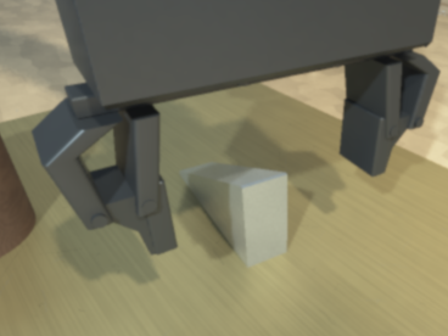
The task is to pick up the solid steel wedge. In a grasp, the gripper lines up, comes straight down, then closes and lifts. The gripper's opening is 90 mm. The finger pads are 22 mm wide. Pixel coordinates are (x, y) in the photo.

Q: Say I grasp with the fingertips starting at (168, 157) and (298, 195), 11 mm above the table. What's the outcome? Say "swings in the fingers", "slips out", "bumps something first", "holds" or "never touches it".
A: slips out
